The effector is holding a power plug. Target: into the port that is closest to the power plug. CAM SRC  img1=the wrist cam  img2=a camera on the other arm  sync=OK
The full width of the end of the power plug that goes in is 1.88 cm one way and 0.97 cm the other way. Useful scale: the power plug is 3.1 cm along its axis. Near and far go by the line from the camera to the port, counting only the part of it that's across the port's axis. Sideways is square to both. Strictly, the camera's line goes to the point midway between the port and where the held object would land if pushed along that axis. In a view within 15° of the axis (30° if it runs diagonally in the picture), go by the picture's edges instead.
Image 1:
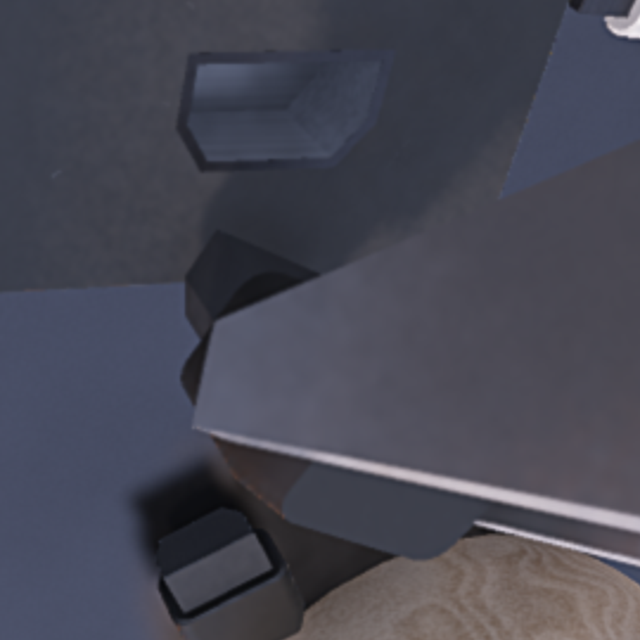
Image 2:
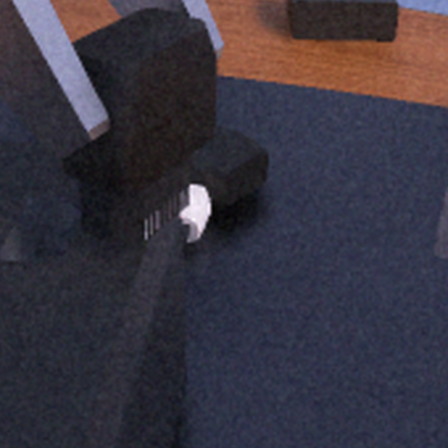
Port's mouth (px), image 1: [280, 112]
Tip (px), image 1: [258, 296]
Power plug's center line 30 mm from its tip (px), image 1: [391, 480]
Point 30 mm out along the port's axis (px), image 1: [426, 266]
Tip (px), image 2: [142, 214]
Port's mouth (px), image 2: [40, 228]
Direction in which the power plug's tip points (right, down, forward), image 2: [-0.04, 0.79, 0.61]
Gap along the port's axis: 4.6 mm
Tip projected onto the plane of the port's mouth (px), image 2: [143, 237]
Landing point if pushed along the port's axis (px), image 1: [242, 273]
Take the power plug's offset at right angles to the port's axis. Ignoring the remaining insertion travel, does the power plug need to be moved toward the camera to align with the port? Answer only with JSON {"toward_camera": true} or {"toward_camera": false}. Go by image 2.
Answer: {"toward_camera": false}
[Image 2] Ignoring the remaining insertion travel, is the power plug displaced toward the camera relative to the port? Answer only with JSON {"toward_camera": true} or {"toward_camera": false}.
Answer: {"toward_camera": true}
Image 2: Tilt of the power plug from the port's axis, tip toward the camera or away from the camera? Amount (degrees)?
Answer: 0°
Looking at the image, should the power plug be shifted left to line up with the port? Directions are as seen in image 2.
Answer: Yes
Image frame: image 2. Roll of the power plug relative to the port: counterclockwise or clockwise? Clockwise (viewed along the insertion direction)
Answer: Clockwise
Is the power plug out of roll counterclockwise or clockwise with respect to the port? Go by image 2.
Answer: Clockwise
